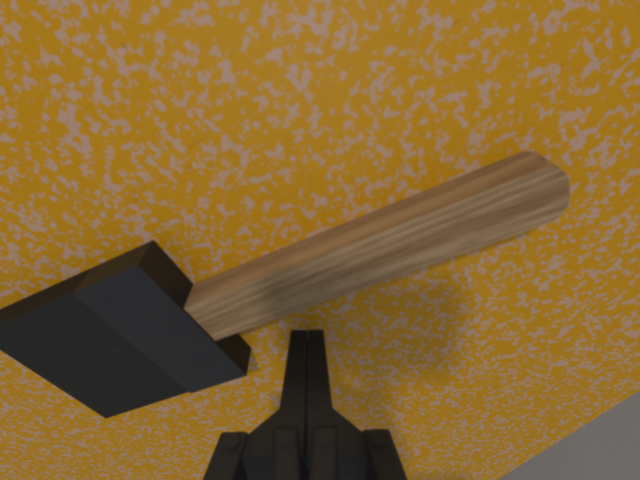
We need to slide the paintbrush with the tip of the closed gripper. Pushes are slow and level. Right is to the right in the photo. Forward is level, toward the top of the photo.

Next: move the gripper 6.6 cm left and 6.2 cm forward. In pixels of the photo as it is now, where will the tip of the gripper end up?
[74, 212]

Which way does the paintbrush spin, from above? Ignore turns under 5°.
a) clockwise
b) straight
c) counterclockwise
c

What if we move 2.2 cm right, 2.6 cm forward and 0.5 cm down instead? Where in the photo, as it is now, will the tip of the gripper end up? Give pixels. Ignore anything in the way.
[367, 290]

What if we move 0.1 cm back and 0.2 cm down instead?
[307, 345]
